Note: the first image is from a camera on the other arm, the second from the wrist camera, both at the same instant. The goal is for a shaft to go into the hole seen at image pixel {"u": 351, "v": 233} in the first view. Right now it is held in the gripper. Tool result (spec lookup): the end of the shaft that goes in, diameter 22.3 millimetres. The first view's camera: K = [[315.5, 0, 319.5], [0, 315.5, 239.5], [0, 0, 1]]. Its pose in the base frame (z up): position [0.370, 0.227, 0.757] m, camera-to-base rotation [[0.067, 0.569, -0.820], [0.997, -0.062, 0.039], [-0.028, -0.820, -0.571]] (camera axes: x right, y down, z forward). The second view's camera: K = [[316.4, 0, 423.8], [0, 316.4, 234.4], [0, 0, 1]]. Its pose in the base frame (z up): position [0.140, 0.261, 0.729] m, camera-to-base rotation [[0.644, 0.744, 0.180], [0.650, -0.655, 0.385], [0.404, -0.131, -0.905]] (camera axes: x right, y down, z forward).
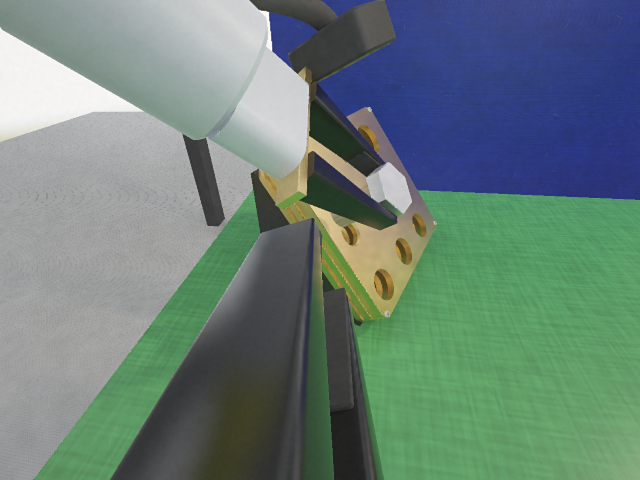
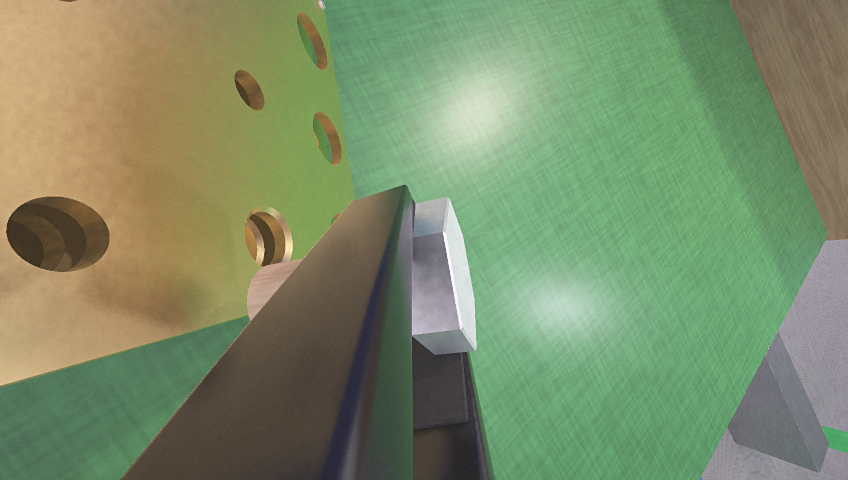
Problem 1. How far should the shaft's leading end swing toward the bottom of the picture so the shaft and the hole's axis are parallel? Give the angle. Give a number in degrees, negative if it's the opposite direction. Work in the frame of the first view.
0
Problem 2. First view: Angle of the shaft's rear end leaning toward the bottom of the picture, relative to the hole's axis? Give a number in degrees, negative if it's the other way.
0
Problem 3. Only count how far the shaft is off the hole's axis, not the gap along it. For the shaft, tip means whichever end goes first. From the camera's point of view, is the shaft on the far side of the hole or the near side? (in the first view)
The near side
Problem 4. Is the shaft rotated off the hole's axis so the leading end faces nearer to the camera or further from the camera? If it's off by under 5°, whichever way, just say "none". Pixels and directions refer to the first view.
none
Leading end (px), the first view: (339, 214)
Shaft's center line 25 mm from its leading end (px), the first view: (362, 203)
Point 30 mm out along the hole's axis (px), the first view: (376, 222)
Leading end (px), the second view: (276, 301)
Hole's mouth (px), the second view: (271, 238)
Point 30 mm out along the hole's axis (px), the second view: (339, 224)
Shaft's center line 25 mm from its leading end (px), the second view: (352, 289)
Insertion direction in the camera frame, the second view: [-0.96, 0.18, 0.22]
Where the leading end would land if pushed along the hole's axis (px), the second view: (222, 310)
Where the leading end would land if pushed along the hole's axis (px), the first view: (324, 221)
